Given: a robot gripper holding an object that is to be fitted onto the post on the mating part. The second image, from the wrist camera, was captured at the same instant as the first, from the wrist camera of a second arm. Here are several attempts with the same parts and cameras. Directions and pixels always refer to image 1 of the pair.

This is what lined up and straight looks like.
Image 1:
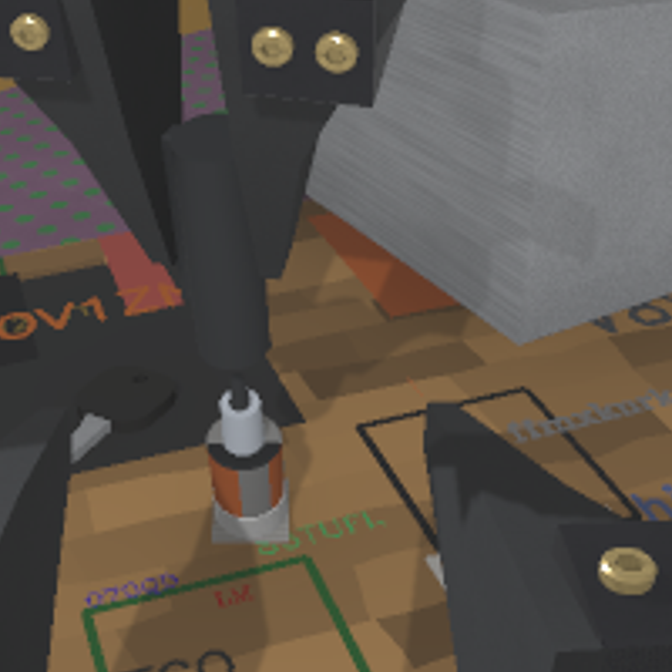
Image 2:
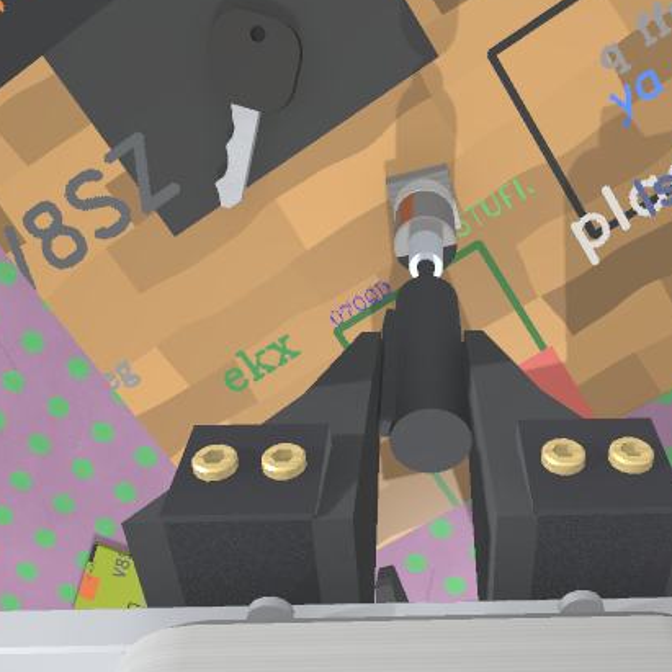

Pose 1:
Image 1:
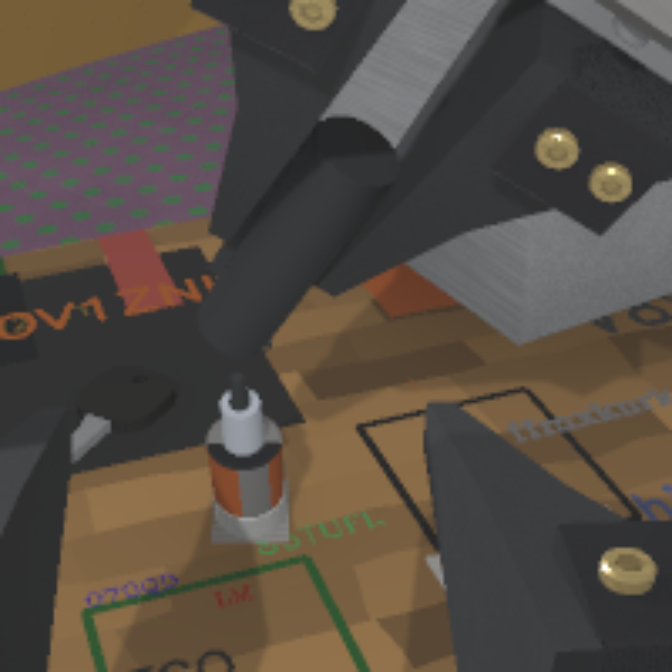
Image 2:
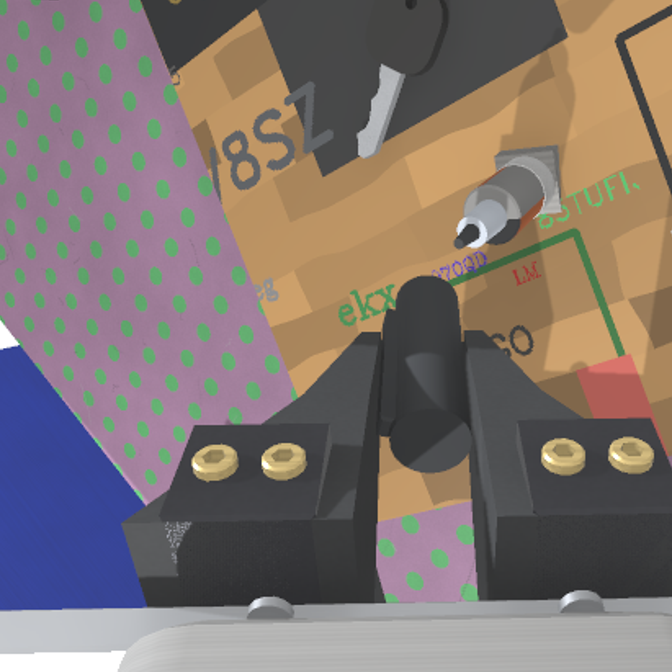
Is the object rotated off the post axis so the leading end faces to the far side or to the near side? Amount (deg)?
Far side, 11 degrees
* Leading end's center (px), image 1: [232, 326]
